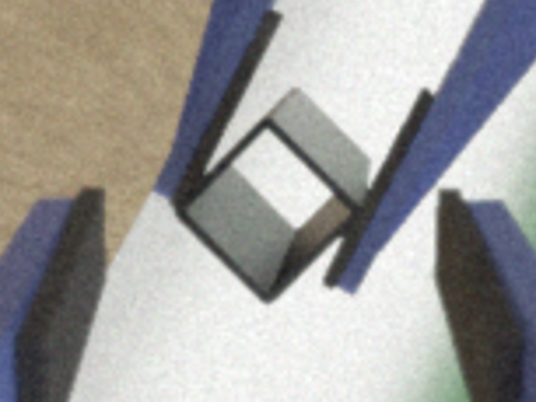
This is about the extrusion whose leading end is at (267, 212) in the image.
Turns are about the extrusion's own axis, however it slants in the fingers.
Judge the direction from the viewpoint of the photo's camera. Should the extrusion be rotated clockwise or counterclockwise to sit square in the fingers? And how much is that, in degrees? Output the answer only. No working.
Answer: Counterclockwise, 18°

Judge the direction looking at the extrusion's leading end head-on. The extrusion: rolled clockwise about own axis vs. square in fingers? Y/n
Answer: Yes

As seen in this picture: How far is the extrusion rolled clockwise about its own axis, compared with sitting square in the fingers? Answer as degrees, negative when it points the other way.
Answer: 18

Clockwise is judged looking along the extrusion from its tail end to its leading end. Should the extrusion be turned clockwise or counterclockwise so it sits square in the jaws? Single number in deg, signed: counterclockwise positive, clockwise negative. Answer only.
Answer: -18
